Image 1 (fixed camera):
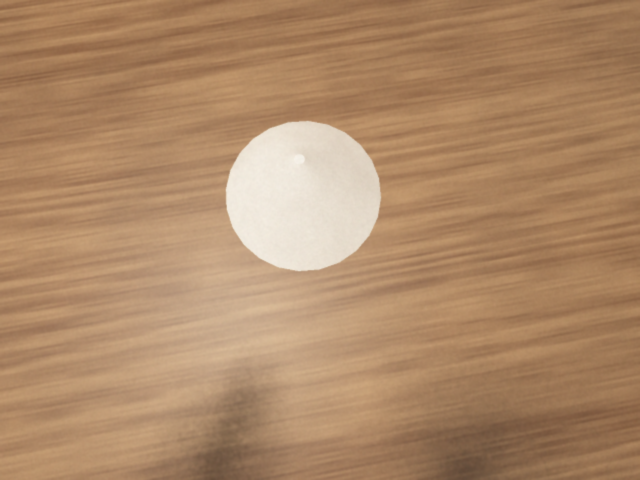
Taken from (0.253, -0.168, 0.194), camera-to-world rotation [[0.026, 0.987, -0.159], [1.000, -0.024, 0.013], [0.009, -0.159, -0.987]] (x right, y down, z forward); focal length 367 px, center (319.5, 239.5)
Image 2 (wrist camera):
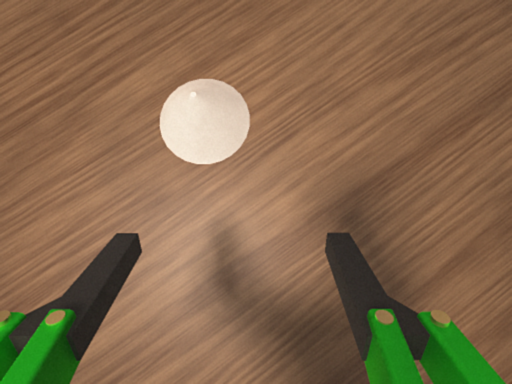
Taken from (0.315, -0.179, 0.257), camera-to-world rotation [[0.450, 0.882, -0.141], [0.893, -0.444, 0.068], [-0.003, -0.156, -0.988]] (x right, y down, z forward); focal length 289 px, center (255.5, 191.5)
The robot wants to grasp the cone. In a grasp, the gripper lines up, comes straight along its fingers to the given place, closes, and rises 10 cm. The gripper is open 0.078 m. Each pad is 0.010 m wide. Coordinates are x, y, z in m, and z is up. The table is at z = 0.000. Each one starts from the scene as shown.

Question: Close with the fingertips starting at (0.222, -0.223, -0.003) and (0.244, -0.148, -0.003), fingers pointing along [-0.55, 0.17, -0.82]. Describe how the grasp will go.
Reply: A finger hits the table on the way in.

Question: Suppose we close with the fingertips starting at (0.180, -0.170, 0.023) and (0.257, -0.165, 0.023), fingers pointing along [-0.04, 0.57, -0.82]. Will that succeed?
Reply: No.
